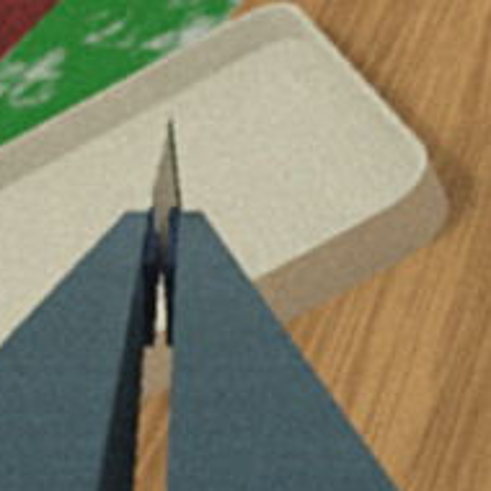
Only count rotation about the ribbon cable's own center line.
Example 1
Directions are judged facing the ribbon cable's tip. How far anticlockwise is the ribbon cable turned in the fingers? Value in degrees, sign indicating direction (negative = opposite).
-6
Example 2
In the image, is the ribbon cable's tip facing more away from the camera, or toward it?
away
